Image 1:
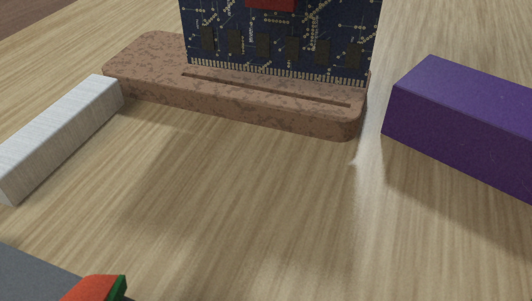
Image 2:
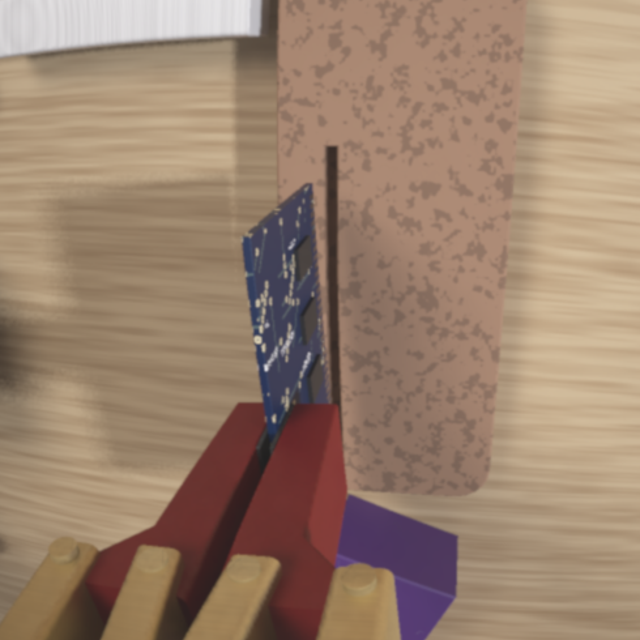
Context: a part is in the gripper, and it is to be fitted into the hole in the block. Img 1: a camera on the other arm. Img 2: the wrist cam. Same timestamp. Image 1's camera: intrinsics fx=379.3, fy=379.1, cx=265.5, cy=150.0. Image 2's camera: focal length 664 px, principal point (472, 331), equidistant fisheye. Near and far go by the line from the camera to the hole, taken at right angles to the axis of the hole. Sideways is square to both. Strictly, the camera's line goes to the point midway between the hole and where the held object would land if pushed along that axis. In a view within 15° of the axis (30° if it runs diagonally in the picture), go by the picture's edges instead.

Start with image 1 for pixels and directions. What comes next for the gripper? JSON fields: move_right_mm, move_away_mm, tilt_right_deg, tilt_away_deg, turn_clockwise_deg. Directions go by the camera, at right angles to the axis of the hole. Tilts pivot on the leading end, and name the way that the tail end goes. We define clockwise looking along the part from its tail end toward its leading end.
{"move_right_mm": -5.7, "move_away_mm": 2.2, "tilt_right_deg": 0, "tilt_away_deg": -1, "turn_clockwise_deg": 3}
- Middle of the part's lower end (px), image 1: (272, 74)
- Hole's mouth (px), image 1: (261, 88)
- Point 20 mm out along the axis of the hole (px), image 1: (261, 53)
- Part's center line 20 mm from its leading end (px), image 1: (273, 36)
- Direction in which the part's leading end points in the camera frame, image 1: [0.00, 0.75, 0.66]
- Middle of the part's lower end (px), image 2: (324, 365)
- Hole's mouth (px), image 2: (332, 327)
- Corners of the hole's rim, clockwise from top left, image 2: (324, 149), (337, 149), (344, 472), (333, 471)
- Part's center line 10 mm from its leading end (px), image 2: (316, 384)
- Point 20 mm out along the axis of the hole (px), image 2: (315, 361)
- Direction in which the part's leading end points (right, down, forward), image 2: [-0.02, -0.39, 0.92]
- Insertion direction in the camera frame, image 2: [0.00, -0.40, 0.92]
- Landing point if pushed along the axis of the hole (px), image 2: (331, 348)
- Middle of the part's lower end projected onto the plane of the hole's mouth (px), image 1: (272, 91)

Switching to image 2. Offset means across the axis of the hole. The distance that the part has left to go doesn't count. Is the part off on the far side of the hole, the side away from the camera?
Yes
